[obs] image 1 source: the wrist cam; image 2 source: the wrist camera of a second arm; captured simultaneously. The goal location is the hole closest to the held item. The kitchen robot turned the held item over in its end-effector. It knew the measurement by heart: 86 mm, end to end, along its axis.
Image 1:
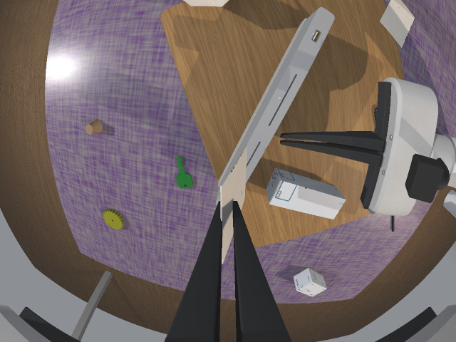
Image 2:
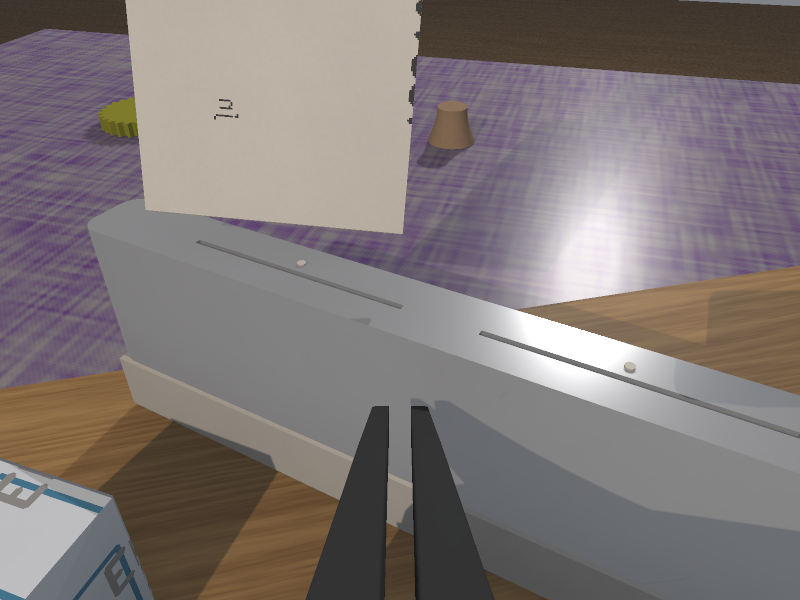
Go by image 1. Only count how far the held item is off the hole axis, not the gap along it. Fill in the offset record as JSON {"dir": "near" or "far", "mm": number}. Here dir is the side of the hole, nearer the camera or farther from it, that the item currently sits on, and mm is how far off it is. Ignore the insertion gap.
{"dir": "far", "mm": 2.8}
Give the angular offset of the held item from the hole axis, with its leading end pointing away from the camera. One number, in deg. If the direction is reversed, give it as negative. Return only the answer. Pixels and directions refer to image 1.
+5
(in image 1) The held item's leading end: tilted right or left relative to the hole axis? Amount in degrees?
right, 9 degrees
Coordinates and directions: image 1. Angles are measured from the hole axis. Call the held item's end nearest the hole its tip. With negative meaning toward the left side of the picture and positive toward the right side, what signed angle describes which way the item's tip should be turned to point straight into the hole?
-9°
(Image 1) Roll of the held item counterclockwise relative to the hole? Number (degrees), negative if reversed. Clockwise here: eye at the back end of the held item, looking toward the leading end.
+25
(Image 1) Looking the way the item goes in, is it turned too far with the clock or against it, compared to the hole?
Against it
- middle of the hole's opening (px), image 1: (246, 165)
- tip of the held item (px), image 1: (245, 173)
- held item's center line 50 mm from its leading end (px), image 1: (235, 199)
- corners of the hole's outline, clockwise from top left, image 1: (259, 142), (260, 142), (235, 186), (234, 186)
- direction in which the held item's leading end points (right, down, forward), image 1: [0.23, -0.35, 0.91]
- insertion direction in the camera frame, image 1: [0.06, -0.43, 0.90]
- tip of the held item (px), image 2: (274, 222)
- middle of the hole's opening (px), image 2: (292, 271)
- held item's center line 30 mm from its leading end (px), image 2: (273, 71)
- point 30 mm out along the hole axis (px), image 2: (275, 140)
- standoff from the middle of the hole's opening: 11.3 mm
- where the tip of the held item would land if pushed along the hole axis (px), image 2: (280, 267)
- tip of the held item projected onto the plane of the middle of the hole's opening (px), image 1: (245, 168)
